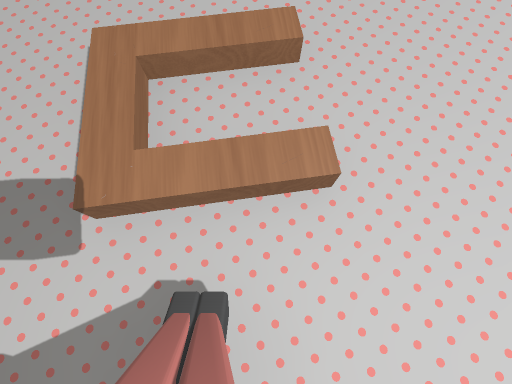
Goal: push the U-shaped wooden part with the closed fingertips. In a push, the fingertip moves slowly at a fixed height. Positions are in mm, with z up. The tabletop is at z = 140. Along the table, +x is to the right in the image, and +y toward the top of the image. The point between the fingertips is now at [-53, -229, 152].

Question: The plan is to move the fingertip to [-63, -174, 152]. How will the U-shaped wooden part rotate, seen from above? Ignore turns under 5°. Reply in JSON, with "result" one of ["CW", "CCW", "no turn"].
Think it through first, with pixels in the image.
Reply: The push goes from [202, 302] to [188, 163].
In the image, it goes mostly up.
The center of mass is at [187, 104]. Projected to the push's height, it's at [185, 99].
The push's line passes through the center of mass.
Pushing up, through the center of mass, slides it with almost no turn.
Answer: {"result": "no turn"}

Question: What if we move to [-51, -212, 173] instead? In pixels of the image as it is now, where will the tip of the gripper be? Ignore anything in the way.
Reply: [199, 246]

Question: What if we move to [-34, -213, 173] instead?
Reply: [255, 250]

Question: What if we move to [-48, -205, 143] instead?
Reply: [223, 239]
